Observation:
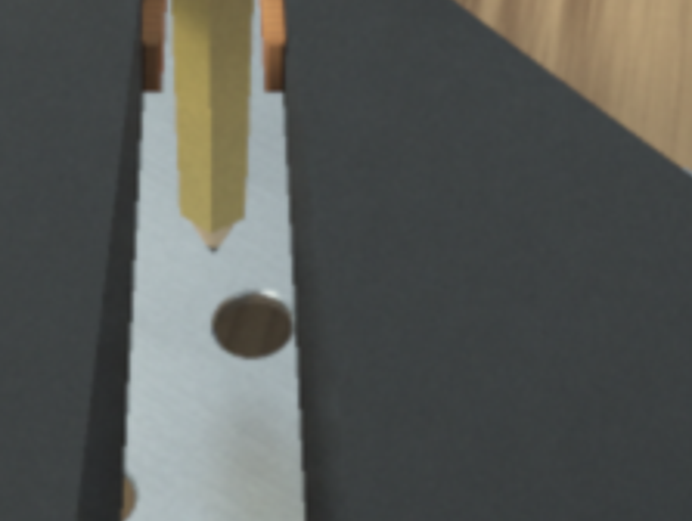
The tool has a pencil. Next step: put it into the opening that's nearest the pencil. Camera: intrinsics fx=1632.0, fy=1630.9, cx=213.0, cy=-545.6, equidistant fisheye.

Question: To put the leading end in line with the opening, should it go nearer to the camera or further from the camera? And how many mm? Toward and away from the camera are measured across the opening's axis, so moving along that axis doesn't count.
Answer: Nearer, 0.5 mm
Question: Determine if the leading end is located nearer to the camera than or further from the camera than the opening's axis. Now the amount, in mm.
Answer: Further, 0.5 mm
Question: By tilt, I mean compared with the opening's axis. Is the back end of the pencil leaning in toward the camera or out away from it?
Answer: toward
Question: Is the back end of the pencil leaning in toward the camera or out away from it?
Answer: toward
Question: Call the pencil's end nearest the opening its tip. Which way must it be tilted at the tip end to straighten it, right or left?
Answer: right
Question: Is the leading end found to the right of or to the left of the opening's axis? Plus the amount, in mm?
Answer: Left, 2.9 mm
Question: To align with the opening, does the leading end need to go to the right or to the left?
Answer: Right
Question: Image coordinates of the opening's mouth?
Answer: x=253, y=323
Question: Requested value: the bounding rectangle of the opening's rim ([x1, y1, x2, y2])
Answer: [213, 291, 293, 356]
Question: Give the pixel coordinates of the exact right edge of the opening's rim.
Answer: x=293, y=317
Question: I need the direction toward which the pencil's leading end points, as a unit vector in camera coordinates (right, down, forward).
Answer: [0.00, 0.78, 0.62]
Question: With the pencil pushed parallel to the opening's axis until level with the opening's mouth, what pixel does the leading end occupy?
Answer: x=226, y=323
